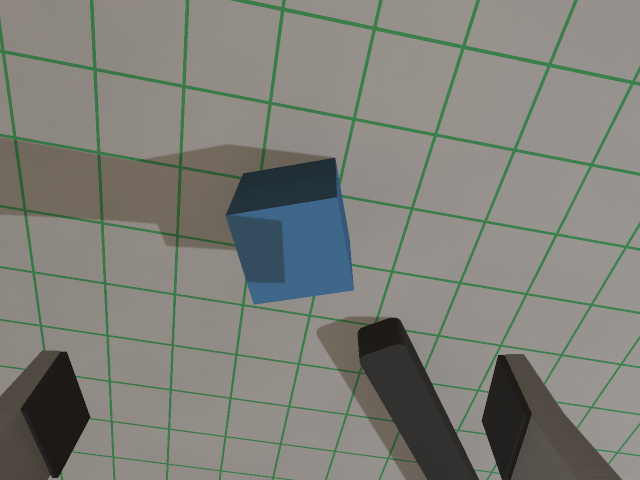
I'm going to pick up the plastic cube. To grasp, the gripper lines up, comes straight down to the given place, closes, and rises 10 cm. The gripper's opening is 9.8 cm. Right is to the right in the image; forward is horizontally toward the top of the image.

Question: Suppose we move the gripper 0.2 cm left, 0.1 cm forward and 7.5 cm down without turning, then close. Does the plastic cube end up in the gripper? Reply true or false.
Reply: true

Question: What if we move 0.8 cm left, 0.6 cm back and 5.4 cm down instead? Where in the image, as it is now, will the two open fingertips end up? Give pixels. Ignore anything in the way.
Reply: [131, 277] and [414, 278]

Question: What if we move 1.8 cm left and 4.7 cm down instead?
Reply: [92, 274] and [390, 276]
